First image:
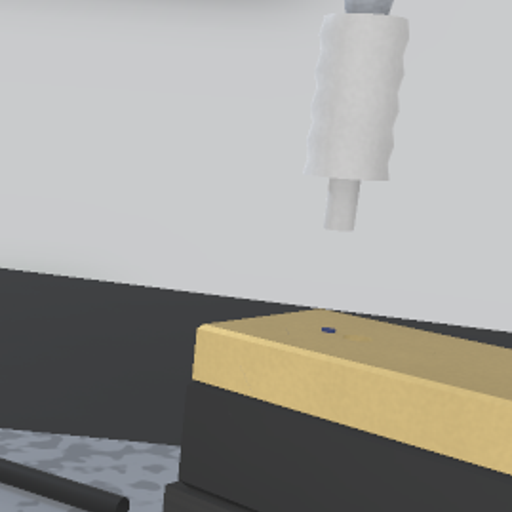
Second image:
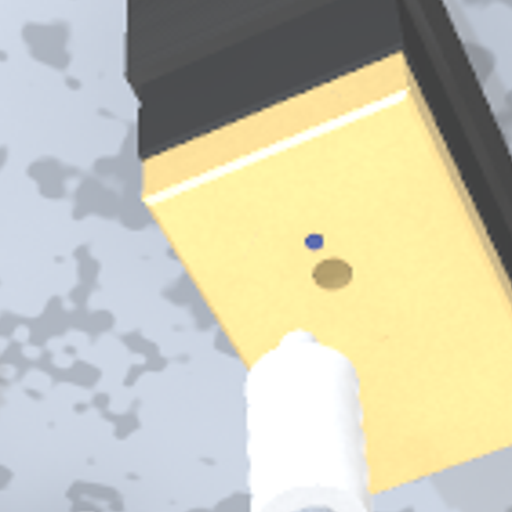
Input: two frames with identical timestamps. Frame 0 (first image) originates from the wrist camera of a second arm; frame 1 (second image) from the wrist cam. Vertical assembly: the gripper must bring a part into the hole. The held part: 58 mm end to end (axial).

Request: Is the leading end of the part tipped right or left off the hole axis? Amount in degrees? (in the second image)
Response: 0°

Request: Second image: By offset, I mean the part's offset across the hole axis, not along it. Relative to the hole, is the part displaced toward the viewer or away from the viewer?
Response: Toward the viewer

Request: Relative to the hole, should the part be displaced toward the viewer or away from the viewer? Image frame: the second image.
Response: Away from the viewer

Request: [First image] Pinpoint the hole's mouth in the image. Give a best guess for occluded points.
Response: (358, 338)

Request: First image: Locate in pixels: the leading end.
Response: (338, 229)

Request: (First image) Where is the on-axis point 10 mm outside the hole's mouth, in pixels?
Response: (368, 268)

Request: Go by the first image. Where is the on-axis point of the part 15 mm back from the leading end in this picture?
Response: (353, 117)

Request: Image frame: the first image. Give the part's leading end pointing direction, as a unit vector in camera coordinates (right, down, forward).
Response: [-0.07, 0.96, 0.27]

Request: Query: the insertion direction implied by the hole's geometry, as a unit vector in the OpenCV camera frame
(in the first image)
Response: [-0.07, 0.96, 0.27]

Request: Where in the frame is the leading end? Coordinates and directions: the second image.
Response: (299, 345)

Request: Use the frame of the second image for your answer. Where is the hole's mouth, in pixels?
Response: (332, 274)

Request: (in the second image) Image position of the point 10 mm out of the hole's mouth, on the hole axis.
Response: (338, 329)

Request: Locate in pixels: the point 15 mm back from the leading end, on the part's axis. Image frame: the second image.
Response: (306, 439)

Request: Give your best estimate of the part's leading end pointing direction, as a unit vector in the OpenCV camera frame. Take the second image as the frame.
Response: [-0.03, -0.69, 0.73]

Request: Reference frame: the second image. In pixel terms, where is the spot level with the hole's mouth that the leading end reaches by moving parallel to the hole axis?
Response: (293, 261)

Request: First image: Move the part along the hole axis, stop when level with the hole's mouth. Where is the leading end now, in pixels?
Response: (324, 335)
